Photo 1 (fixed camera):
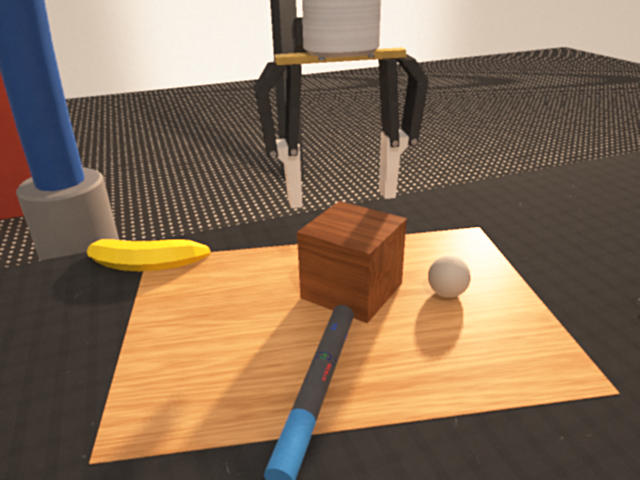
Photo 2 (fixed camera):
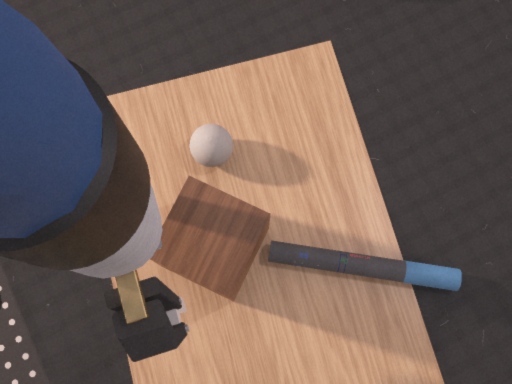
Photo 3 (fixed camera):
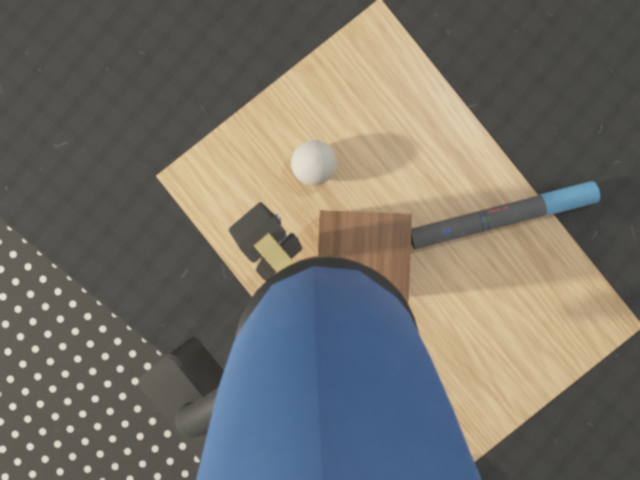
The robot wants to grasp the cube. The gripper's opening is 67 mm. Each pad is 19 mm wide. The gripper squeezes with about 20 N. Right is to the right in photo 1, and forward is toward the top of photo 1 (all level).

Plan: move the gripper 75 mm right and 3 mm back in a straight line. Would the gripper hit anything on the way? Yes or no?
No
